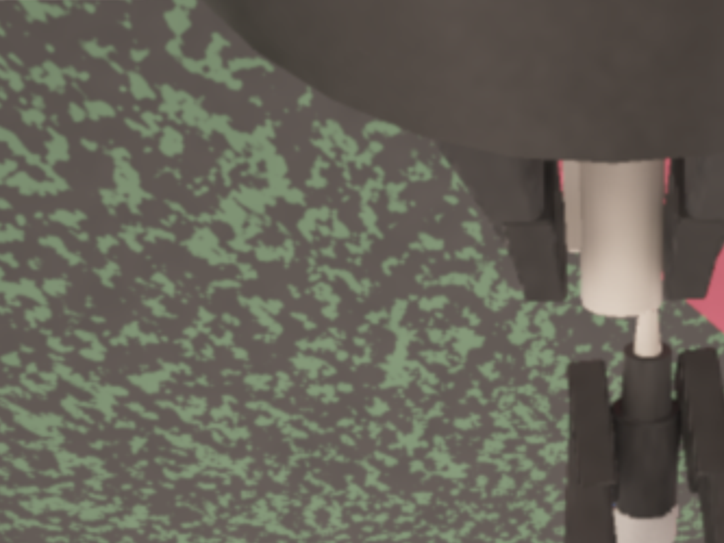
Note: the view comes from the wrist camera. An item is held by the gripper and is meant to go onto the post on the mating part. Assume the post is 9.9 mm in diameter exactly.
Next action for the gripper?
Tilt the item's back end 2 degrees nearer to the camera, pivoting on its leading end. Shift the item 4.7 mm to the right and 1.6 mm nearer to the camera. Then slide it straight on.
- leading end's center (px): [621, 302]
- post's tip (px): [648, 308]
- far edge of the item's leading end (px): [622, 288]
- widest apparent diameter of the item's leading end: 79 px
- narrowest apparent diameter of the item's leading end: 28 px
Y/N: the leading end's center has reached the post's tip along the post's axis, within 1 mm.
yes
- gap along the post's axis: 0.4 mm
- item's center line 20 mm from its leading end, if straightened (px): [621, 184]
